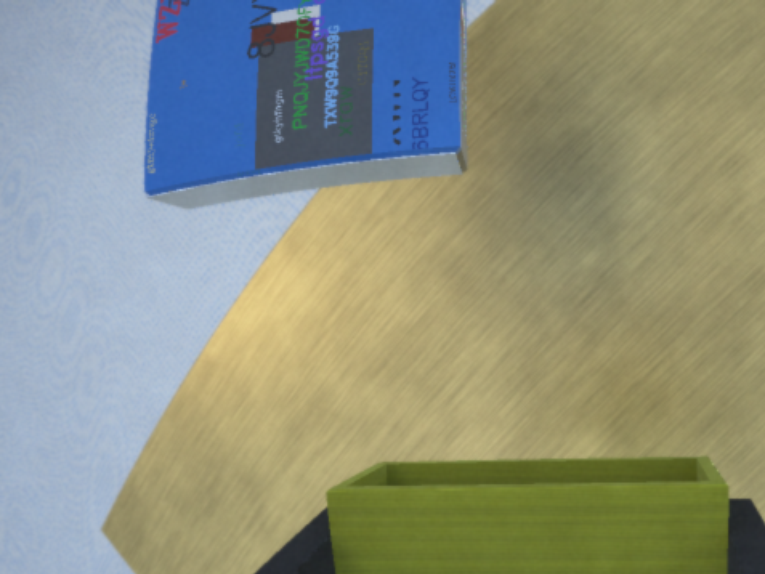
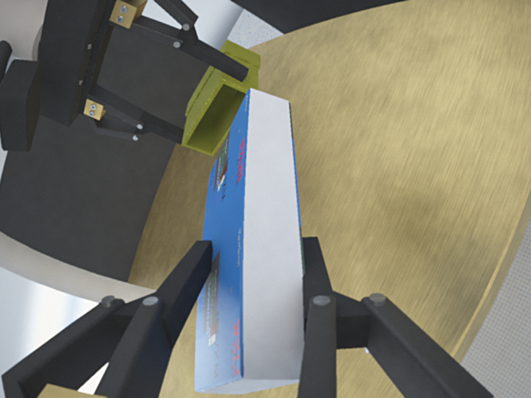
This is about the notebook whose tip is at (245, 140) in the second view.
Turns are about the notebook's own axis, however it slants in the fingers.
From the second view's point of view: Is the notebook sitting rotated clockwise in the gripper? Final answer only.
Yes

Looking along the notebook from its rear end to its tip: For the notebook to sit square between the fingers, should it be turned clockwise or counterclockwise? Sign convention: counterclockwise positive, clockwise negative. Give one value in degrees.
28.9

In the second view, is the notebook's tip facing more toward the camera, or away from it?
Away
